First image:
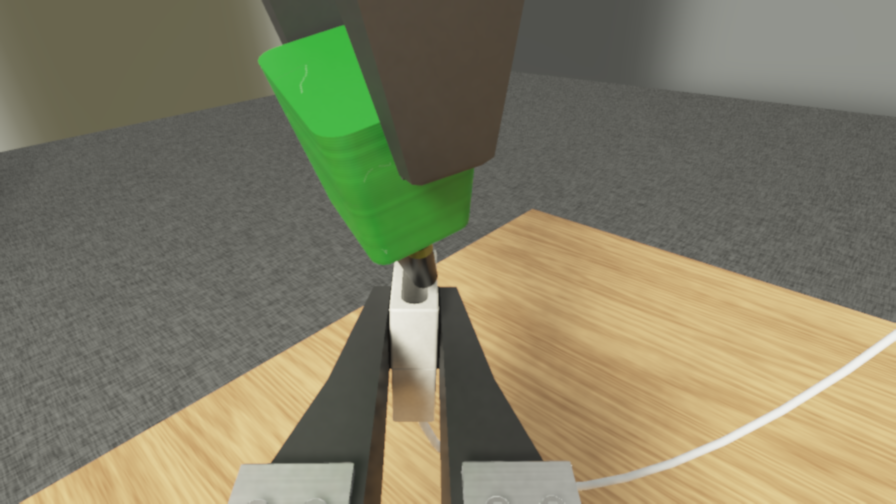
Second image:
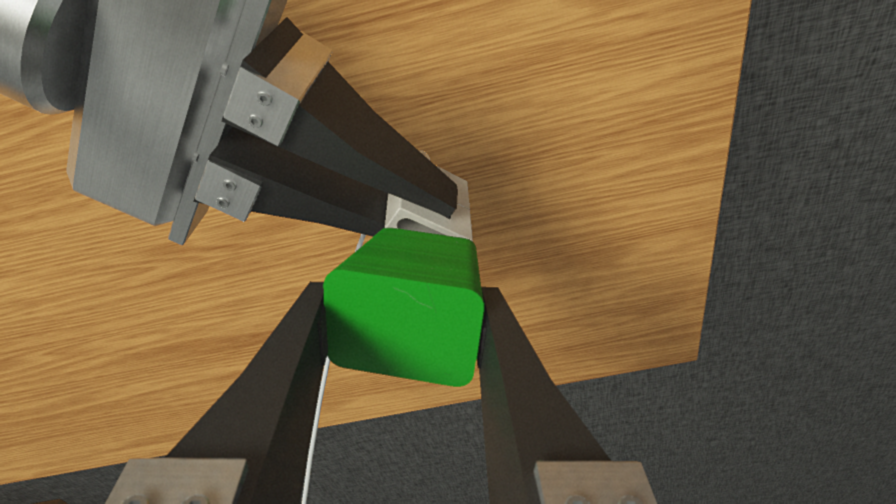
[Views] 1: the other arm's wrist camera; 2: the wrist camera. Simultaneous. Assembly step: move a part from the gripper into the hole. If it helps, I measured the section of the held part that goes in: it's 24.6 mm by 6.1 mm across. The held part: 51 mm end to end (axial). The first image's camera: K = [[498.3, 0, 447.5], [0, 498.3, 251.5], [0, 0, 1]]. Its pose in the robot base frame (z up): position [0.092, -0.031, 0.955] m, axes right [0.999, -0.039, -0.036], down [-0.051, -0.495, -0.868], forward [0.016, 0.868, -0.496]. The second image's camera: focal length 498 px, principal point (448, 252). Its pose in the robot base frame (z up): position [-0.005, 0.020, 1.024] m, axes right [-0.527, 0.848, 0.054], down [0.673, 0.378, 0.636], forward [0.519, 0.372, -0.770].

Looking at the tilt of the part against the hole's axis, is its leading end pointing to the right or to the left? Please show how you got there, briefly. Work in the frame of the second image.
Leading end at (434, 243)
50 mm back along its center line: (401, 329)
If it were straight, that would be at (435, 369)
The difference has a component of 32.9 px to the left
At about 3.86 px/mm, that's 32.9 / 3.86 = 8.5 mm
Its rear end leans asin(8.5 / 50) = 10° that way, so its leading end points to the right
=> right
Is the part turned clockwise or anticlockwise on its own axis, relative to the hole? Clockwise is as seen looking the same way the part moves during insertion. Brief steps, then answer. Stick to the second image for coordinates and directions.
Across its leading end, its midline runs from (400, 238) to (467, 247)
Matched to the hole, that would run from (405, 224) to (462, 261)
So it's rolled about 28° anticlockwise
=> anticlockwise
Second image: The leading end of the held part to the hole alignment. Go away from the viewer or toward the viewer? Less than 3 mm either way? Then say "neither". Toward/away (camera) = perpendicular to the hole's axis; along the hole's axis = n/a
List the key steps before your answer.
The second image: leading end at (434, 243), hole at (429, 235)
The first image: leading end at (408, 257), hole at (415, 276)
Let g be the gap along the axis, d the offset away from the second image's camera, and s the offset to the right in the second image
s ≈ 1.5 mm
In the second image it looks 2.5 mm out along the axis: 0.66 g + 0.75 d - 0.01 s = 2.5
In the first image it looks -1.8 mm across the axis (right is positive): 0.87 d - 0.5 s = -1.8
Solving: g = 5.2 mm, d = -1.2 mm
=> neither
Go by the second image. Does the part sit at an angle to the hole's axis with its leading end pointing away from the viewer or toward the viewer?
away
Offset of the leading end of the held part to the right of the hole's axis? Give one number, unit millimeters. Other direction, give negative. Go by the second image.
1.5
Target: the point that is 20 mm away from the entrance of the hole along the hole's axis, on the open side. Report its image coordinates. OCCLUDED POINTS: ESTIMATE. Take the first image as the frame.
(415, 204)
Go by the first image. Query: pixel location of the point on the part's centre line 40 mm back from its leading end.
(375, 117)
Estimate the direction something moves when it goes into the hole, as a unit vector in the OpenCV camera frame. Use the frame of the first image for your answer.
[-0.04, 0.87, 0.48]
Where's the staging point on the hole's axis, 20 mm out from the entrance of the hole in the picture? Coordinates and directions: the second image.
(429, 277)
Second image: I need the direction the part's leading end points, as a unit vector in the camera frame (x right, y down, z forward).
[0.14, -0.45, 0.88]
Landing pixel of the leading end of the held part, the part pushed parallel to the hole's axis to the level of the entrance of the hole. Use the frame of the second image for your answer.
(433, 233)
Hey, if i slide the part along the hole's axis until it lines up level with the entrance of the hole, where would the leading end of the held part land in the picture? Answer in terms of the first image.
(408, 274)
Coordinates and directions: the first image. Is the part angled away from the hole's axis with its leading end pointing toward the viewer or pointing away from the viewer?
away
